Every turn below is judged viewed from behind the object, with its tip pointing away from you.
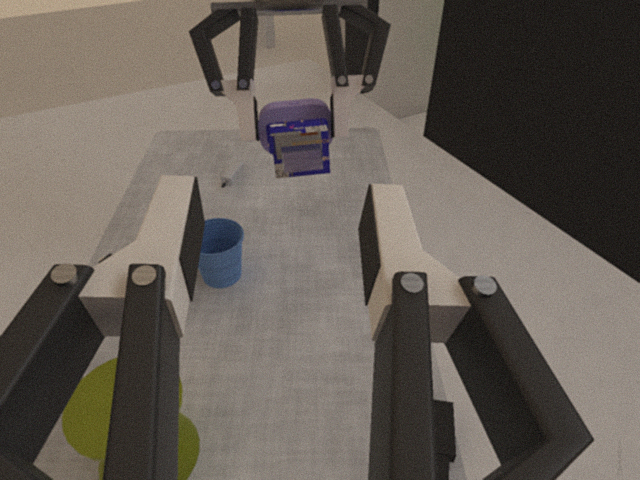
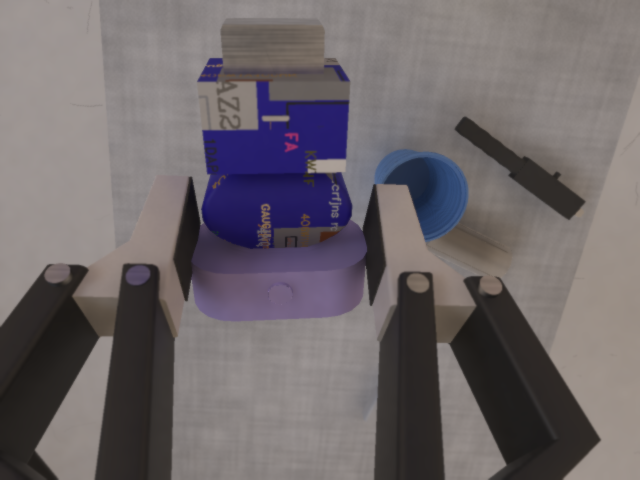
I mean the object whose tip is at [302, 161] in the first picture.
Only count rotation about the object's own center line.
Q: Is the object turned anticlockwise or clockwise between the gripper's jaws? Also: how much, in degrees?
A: clockwise, 3°

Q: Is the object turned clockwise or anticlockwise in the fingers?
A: clockwise
